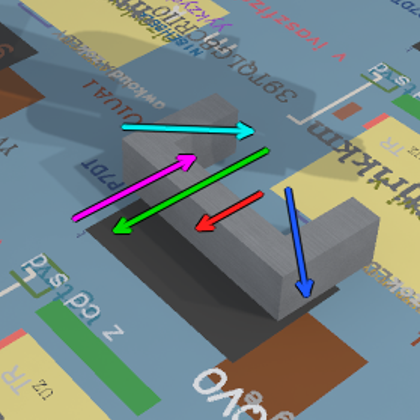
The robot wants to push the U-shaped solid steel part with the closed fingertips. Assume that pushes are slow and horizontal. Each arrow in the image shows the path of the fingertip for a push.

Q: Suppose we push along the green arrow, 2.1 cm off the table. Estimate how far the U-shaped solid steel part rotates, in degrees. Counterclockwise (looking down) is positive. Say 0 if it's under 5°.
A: 40
